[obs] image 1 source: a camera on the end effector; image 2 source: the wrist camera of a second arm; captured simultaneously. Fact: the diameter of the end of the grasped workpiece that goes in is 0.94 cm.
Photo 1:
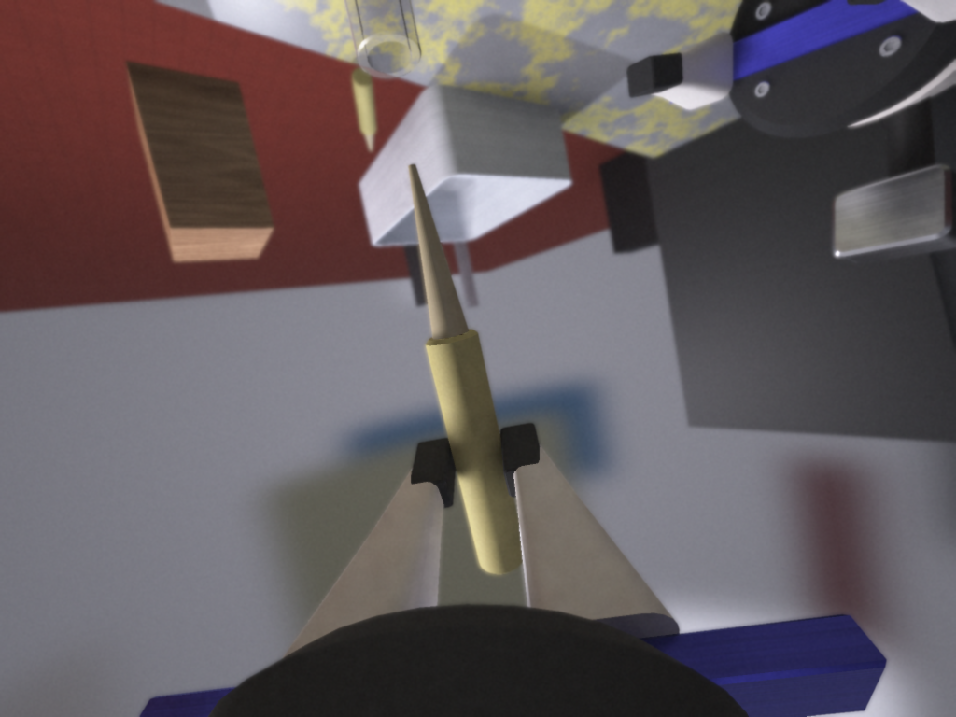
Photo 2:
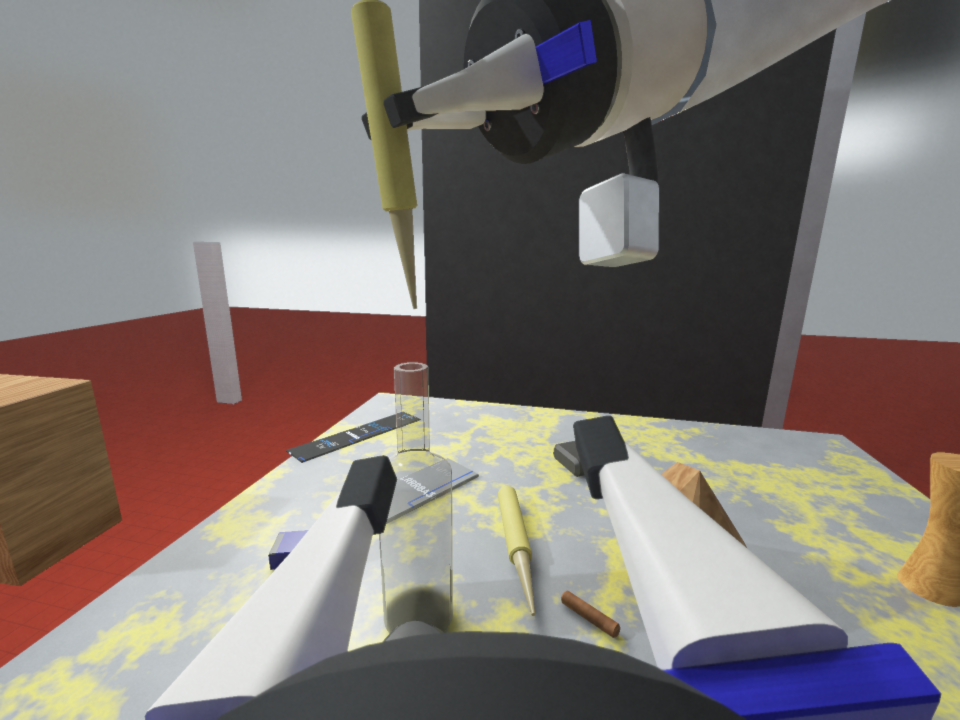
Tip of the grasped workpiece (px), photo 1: (411, 165)
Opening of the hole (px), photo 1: (389, 58)
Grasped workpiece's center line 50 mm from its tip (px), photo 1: (459, 372)
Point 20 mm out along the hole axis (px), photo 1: (408, 147)
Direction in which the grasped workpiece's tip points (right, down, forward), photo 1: [-0.21, -0.95, -0.21]
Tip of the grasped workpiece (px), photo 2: (415, 308)
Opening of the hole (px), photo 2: (411, 366)
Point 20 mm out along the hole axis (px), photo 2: (409, 321)
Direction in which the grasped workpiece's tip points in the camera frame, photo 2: [0.10, 0.94, 0.32]
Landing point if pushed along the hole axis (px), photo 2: (416, 366)
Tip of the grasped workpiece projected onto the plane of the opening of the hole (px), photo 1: (387, 50)

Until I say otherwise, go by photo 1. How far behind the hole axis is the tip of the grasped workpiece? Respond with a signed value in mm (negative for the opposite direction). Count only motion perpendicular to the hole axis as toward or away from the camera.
-2.5

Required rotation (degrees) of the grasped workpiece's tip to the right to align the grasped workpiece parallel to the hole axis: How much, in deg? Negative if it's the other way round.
1

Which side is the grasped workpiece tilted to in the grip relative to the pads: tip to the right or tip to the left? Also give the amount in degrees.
0°

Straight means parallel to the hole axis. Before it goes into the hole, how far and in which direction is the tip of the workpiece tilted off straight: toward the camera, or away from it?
7° toward the camera

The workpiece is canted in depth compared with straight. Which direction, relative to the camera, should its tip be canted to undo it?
Away from the camera
